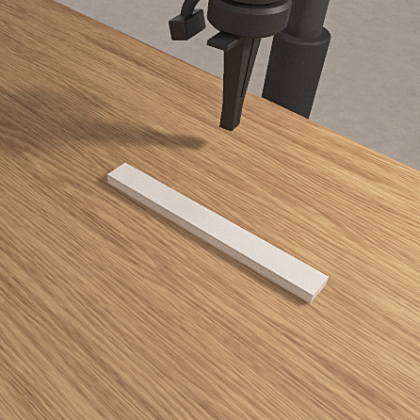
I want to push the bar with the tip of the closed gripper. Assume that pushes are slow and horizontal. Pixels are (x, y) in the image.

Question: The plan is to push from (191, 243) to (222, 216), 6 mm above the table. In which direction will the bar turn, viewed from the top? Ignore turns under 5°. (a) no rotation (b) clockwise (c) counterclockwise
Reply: c
